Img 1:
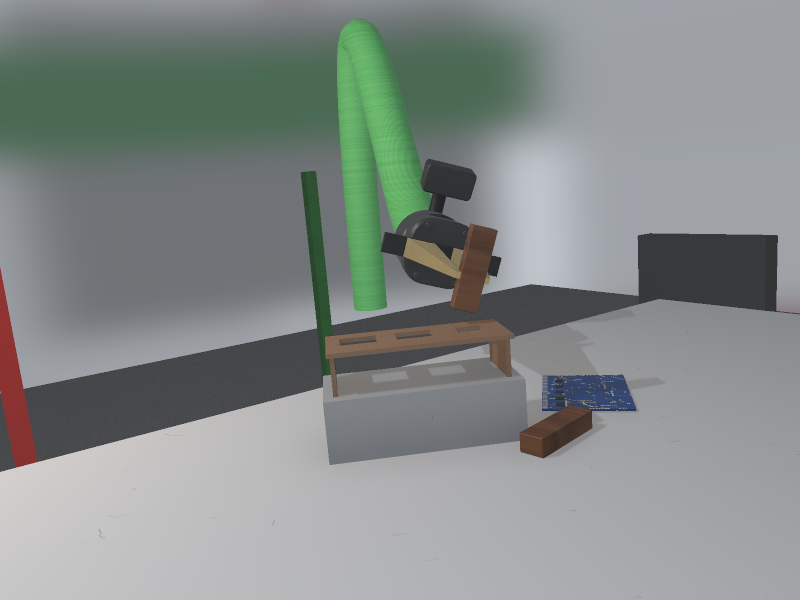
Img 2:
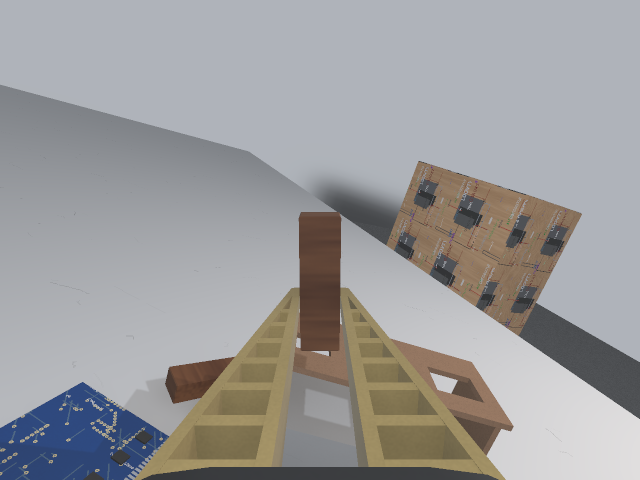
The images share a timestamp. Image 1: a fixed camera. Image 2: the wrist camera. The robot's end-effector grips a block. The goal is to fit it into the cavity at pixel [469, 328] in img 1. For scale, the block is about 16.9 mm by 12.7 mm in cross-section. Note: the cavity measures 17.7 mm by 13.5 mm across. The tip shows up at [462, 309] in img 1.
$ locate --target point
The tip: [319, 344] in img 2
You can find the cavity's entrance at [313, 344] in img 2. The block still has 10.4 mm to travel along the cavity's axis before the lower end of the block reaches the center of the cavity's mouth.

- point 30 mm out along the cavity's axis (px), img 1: [466, 284]
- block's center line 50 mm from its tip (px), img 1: [480, 239]
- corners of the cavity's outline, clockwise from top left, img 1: [454, 327], [479, 325], [484, 329], [458, 331]
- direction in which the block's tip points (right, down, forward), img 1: [-0.23, 0.96, 0.18]
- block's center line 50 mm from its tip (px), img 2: [319, 235]
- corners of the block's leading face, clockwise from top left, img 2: [302, 337], [337, 337], [338, 350], [301, 350]
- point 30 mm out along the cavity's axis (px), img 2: [332, 291]
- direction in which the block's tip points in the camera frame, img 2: [0.00, 0.97, 0.23]
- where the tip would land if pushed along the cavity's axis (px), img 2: [313, 363]
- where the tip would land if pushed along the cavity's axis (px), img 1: [463, 323]
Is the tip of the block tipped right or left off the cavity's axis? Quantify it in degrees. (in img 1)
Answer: left, 18°
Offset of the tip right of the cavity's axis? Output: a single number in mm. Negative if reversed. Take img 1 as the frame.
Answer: -3.4
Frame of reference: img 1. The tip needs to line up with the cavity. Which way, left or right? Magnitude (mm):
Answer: right, 3.4 mm
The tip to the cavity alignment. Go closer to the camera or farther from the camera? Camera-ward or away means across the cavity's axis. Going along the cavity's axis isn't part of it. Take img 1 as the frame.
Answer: closer
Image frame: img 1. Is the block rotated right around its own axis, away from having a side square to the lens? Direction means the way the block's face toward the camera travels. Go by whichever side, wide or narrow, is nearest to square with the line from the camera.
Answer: yes
